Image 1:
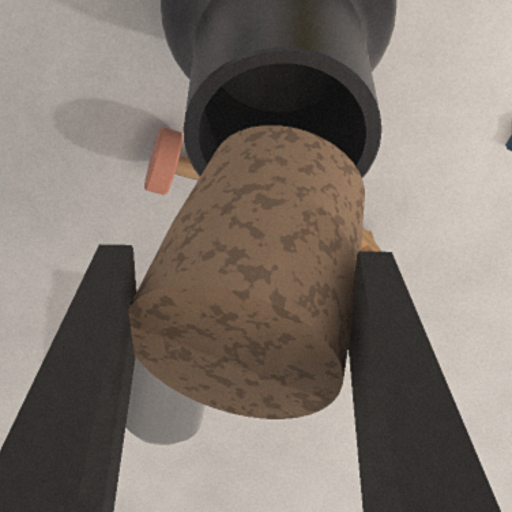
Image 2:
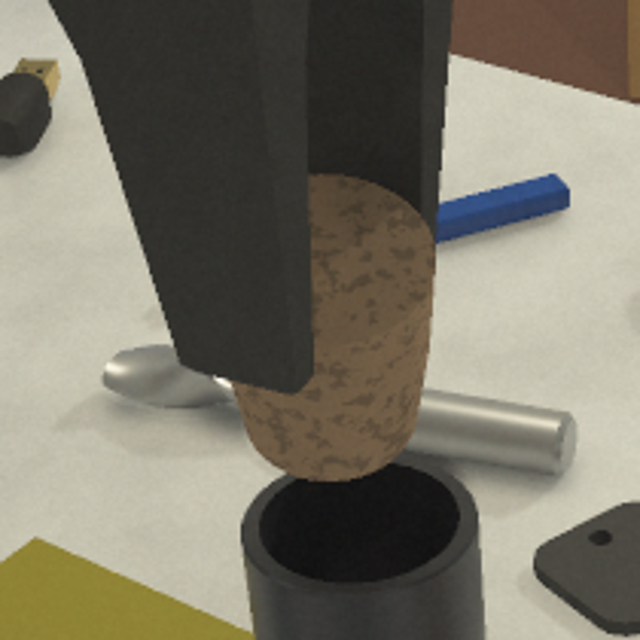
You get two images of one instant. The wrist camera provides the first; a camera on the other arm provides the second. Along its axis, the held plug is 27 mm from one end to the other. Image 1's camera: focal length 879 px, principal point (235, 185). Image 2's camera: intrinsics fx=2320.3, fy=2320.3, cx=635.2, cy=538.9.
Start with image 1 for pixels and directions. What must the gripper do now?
Swing the held plug's tail end 15 deg right and 10 deg closer to the camera, pivoting on its leading end. Shift the held plug 2.6 mm farther from the camera. Then push it straight in.
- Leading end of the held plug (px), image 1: (286, 184)
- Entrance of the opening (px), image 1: (282, 137)
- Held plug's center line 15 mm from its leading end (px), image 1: (258, 272)
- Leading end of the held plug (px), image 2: (330, 411)
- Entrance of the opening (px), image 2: (359, 520)
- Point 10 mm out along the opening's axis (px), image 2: (353, 454)
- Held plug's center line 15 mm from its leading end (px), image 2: (325, 330)
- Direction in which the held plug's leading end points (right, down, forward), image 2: [-0.07, 0.57, 0.82]
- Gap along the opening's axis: 15.4 mm
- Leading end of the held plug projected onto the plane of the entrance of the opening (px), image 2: (341, 514)
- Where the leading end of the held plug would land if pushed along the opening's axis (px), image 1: (284, 122)
